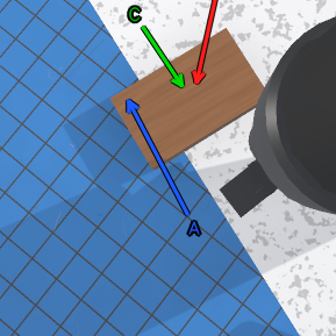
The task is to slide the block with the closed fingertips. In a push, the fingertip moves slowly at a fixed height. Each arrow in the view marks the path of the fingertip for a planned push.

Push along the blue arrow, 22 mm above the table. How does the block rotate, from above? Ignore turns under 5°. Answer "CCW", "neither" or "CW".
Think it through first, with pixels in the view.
The push goes from [187, 214] to [128, 101].
In the view, it goes mostly up.
The center of mass is at [190, 100].
The push's line passes left of the center of mass.
Pushing up, left of the center of mass, turns it clockwise.
Answer: CW
